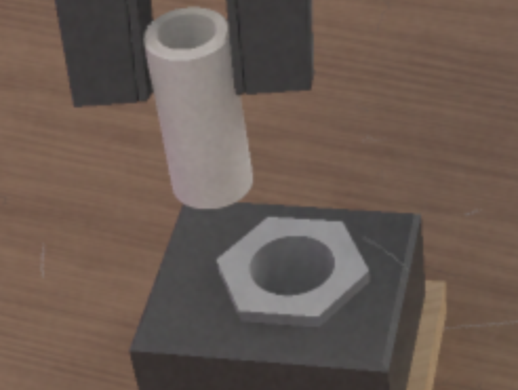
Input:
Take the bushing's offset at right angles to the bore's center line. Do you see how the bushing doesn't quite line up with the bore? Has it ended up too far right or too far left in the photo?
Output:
It's ended up too far left.

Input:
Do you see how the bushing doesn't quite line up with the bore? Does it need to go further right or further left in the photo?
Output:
It needs to go further right.

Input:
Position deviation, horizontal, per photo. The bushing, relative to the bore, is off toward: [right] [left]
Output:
Left

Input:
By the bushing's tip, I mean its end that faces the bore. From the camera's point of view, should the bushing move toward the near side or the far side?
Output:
Toward the far side.
